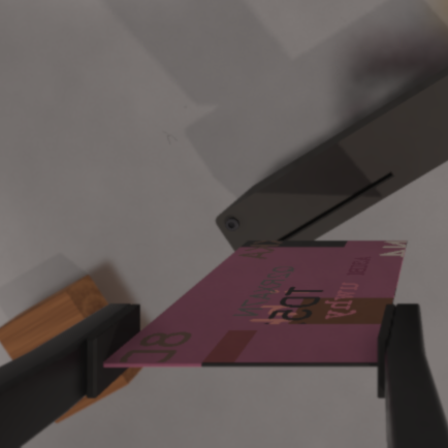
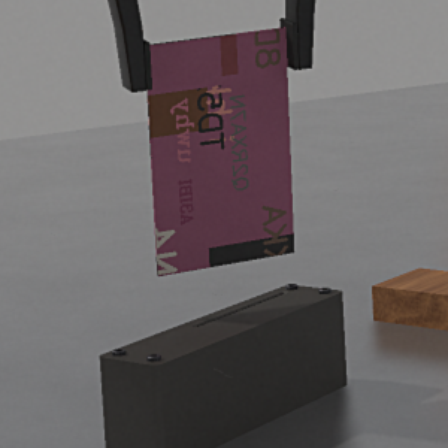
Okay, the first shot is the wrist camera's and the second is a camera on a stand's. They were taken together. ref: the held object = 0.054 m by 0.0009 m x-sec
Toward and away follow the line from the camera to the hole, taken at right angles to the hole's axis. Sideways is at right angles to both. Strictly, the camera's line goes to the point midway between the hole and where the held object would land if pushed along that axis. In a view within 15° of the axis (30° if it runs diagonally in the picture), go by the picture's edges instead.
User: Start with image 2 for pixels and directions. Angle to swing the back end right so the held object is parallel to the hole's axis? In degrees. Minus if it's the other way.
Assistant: -1
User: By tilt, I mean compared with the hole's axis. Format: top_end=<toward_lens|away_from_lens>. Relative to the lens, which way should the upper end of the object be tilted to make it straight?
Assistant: top_end=away_from_lens
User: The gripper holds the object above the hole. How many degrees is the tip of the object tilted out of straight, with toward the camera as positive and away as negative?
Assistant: -7°
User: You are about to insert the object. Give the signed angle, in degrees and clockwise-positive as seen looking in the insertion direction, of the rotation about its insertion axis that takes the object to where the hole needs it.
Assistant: -32°
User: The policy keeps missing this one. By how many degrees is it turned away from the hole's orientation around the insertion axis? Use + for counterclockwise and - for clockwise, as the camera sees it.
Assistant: -32°
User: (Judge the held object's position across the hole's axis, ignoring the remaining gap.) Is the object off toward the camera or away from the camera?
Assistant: away from the camera
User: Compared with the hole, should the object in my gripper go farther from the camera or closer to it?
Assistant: It should go closer to the camera.
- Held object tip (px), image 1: x=327, y=241
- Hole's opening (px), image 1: x=328, y=211
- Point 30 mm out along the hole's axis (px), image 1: x=307, y=244
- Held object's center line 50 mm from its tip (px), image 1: x=288, y=296
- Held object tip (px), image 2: x=226, y=264
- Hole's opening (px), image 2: x=242, y=308
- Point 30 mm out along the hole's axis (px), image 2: x=237, y=228
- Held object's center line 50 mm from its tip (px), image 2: x=220, y=133
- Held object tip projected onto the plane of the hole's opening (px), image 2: x=229, y=307
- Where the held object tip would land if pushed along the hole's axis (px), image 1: x=337, y=224
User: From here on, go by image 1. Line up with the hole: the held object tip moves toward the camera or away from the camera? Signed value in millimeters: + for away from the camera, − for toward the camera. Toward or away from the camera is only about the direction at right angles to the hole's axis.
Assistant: -2
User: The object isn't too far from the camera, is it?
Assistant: Yes, it is.
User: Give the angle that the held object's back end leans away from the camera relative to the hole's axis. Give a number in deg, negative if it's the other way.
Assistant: -7
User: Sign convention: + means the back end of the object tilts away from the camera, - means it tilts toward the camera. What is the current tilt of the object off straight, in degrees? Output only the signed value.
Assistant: -7
